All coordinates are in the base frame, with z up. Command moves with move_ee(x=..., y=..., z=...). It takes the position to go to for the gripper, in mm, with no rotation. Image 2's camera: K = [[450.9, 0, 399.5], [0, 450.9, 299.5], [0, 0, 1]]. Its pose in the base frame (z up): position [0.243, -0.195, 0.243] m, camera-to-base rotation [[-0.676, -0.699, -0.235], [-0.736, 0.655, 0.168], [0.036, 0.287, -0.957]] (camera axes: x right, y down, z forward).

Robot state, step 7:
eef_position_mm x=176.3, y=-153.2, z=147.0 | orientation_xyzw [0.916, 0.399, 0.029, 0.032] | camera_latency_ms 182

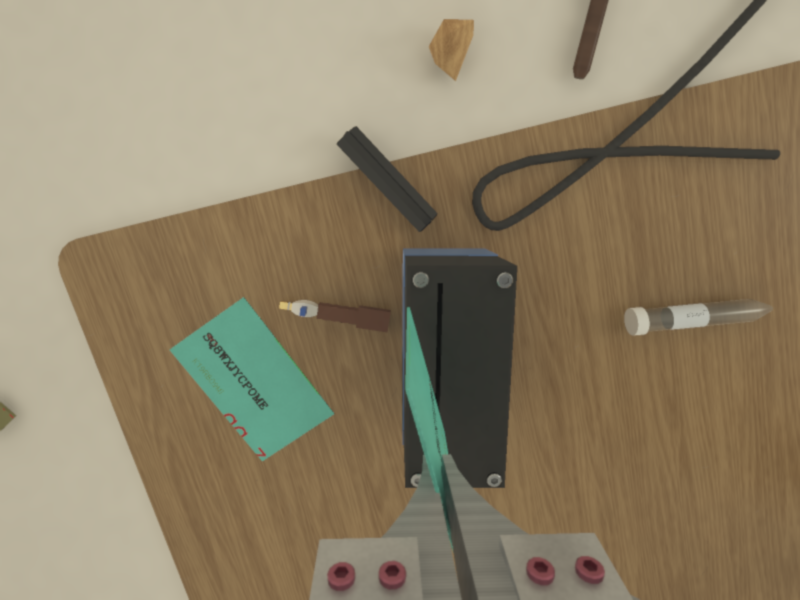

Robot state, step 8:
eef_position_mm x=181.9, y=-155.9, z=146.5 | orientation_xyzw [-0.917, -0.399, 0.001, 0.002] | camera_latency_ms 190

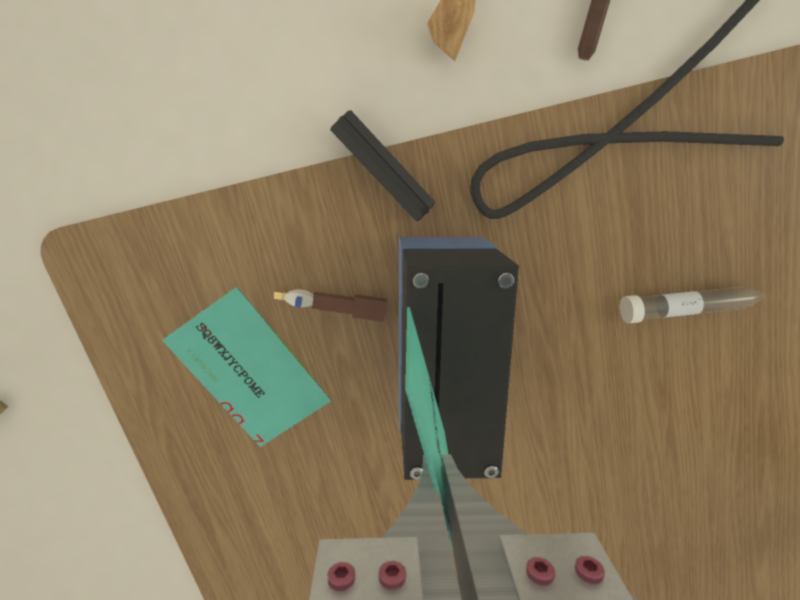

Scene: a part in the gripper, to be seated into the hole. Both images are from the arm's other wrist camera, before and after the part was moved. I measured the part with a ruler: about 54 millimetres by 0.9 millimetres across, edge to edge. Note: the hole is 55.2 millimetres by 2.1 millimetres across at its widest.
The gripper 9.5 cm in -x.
move_ee(x=86.9, y=-155.9, z=146.5)
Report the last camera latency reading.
190 ms
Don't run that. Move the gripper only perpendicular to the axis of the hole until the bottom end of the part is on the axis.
move_ee(x=183.5, y=-164.8, z=146.5)
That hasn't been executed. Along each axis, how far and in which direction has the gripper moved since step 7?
x=5.6, y=-2.7, z=-0.5
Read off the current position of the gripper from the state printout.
x=181.9, y=-155.9, z=146.5
